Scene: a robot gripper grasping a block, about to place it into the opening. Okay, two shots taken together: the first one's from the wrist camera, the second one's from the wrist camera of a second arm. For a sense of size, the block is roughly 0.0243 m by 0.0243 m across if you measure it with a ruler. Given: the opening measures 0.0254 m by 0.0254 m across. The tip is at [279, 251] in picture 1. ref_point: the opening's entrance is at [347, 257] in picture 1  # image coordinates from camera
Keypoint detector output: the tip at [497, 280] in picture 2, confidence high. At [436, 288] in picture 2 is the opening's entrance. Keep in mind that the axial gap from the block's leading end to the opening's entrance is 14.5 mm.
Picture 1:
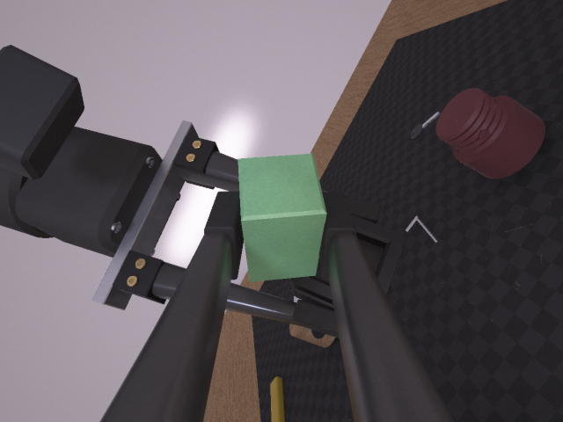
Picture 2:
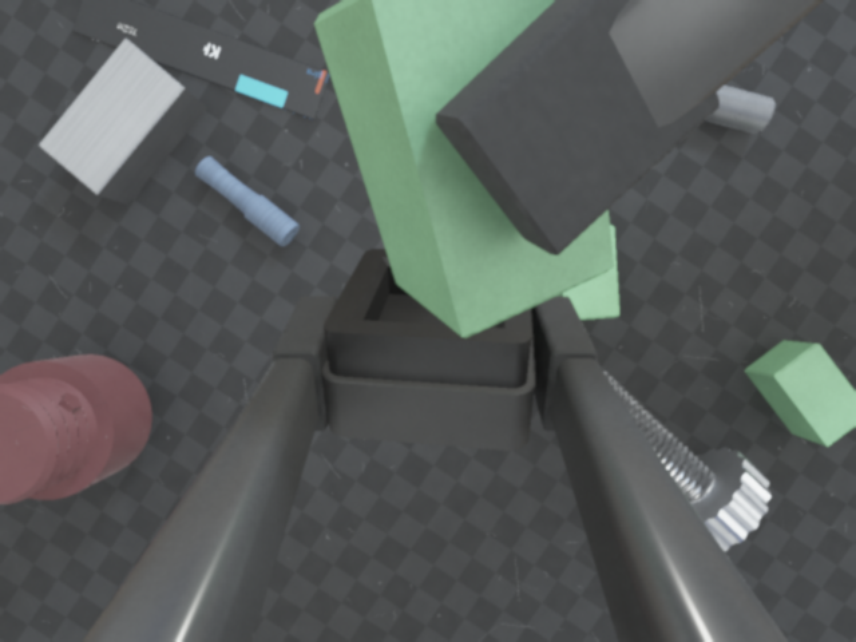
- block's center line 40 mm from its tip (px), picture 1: [279, 183]
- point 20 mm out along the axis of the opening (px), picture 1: [350, 241]
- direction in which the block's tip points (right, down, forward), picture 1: [-0.02, 0.59, 0.80]
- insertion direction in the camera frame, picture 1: [0.10, 0.40, 0.91]
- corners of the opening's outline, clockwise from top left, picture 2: [387, 260], [500, 265], [497, 323], [361, 316]
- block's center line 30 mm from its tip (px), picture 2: [450, 71]
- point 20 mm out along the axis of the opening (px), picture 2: [435, 193]
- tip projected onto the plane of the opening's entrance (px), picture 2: [492, 359]
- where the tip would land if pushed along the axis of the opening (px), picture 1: [283, 261]
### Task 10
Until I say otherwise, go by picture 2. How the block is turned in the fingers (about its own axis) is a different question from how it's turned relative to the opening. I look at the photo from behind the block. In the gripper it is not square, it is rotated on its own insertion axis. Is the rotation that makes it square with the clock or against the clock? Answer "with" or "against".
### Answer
with
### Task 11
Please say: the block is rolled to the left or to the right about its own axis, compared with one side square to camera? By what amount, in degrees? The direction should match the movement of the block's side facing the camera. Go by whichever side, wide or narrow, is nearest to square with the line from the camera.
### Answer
right, 25°
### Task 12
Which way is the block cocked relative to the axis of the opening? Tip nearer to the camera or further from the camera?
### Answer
nearer
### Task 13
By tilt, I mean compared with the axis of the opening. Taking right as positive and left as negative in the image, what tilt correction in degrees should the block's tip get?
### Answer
-14°
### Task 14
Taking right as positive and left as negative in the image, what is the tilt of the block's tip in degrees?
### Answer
14°
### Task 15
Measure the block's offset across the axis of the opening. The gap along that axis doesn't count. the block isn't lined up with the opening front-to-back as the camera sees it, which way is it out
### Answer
forward, toward the camera
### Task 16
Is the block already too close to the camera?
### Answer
Yes
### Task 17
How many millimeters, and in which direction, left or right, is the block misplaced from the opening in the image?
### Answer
11 mm, right
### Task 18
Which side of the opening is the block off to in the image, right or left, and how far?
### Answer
Right, 11 mm
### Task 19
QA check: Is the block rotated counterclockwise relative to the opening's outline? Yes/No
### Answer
Yes
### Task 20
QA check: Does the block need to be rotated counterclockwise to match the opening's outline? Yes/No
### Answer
No
